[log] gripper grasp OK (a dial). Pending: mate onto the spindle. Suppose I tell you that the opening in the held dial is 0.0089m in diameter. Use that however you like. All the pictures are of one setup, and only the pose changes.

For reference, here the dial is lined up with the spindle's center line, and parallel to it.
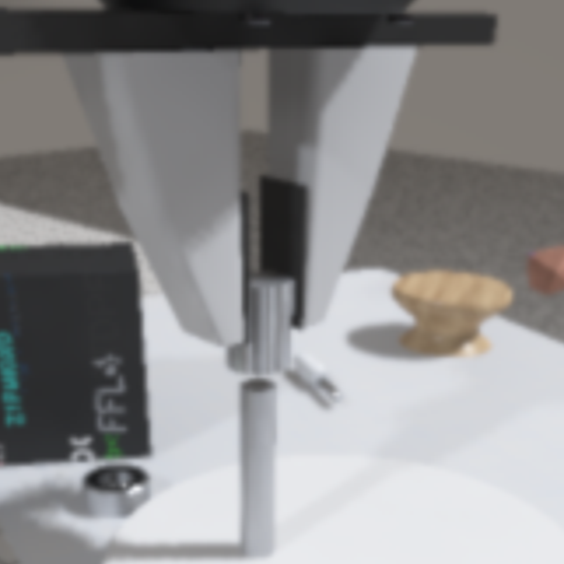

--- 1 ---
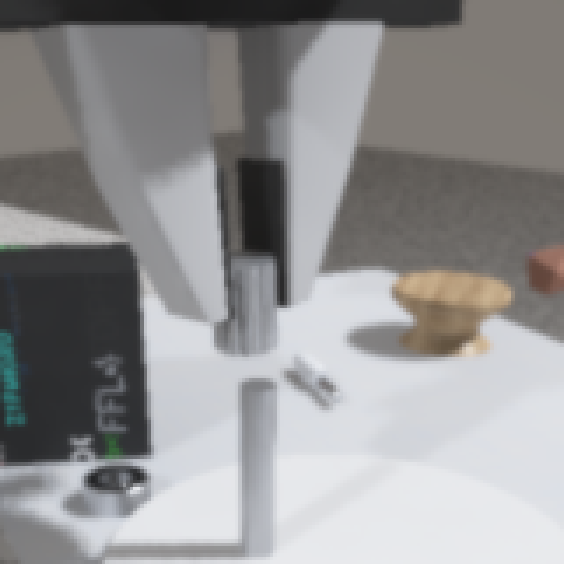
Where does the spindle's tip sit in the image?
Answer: (258,384)

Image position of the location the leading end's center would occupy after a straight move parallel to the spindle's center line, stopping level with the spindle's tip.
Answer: (246,379)

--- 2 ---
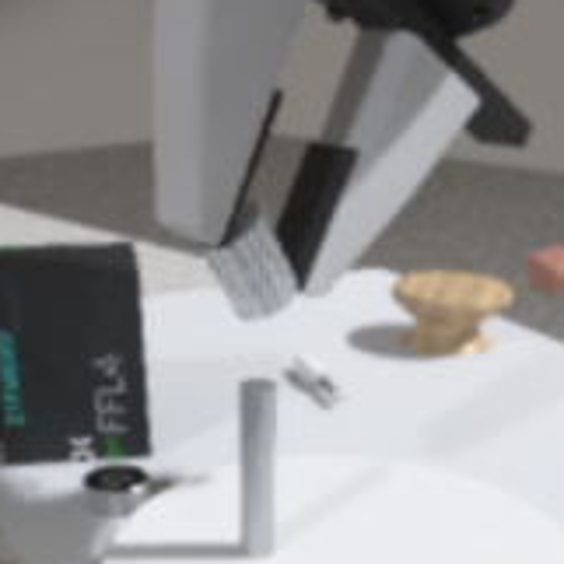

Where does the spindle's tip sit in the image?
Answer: (258,384)

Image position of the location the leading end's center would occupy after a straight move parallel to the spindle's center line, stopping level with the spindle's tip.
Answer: (265,390)

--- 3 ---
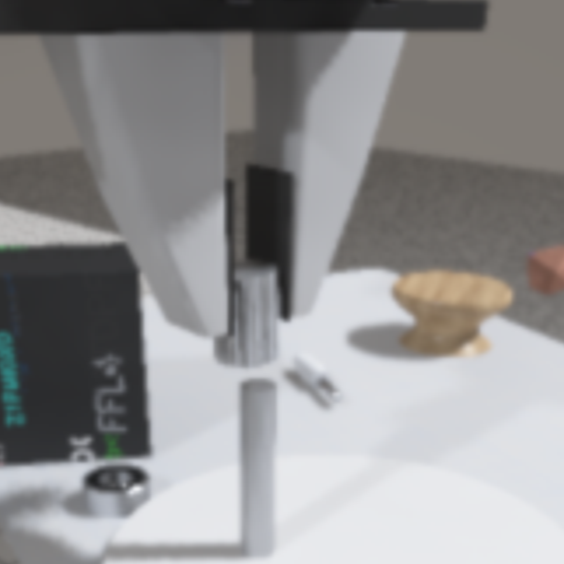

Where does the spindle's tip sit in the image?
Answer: (258,384)

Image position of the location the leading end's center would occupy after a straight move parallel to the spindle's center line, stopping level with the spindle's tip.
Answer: (247,388)

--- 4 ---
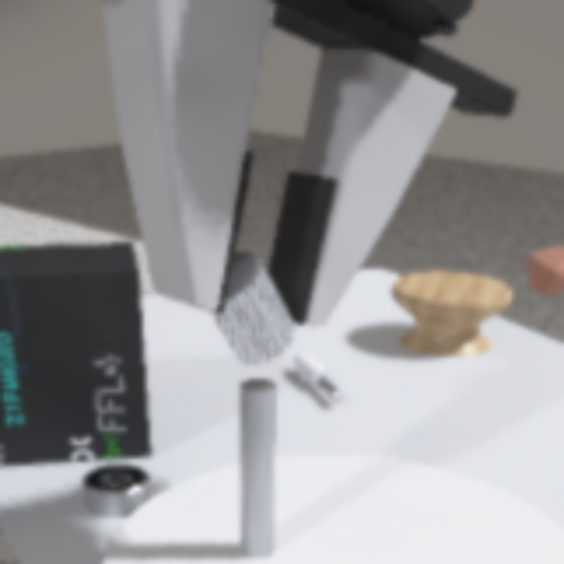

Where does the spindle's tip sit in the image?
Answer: (258,384)

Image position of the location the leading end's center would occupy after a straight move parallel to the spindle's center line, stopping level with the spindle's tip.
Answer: (264,388)
